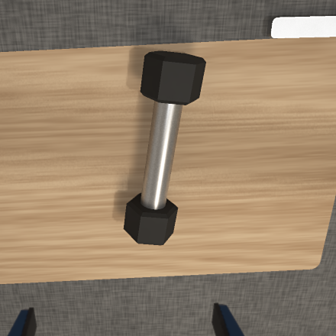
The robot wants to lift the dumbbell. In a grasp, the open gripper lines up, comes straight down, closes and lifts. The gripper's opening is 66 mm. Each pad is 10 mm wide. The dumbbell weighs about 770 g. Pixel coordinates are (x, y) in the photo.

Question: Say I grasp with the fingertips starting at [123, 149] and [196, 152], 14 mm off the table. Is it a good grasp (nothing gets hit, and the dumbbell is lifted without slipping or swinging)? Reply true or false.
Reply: true
